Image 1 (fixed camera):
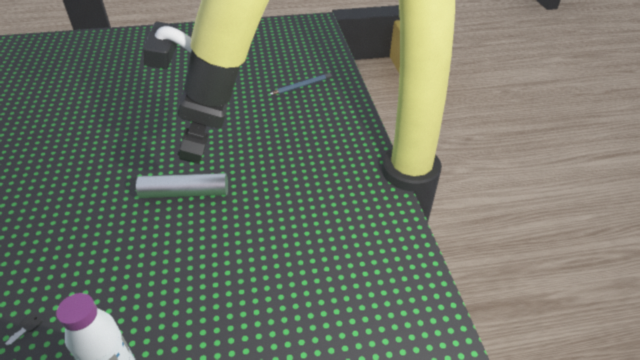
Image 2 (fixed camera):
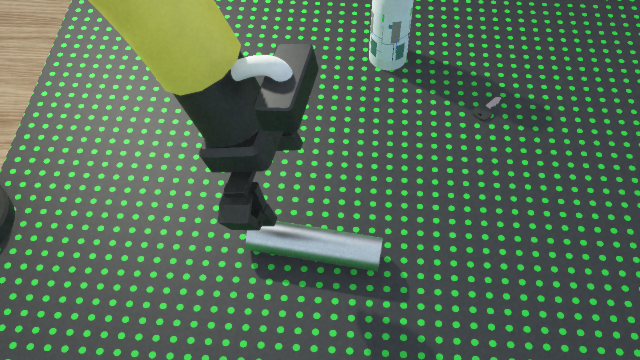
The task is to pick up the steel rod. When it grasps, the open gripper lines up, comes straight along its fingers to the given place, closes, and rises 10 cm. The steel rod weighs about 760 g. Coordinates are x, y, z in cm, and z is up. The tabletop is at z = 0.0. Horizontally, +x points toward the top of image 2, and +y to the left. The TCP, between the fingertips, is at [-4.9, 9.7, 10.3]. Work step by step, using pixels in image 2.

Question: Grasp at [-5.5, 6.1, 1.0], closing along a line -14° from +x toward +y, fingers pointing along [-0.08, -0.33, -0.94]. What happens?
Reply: Open fingertips: [310, 277] and [328, 214]
Their height above the table: 1.0 cm
Way in: clear.
The fingers overlap it by 2.7 cm from their tips.
Width at the pads: 3.1 cm
Once gripped, the pads press on it head-on.
Weight: about 760 g
Center of mass: [314, 243]
The pads can hold that.
Answer: It's held firmly, and lifts cleanly.
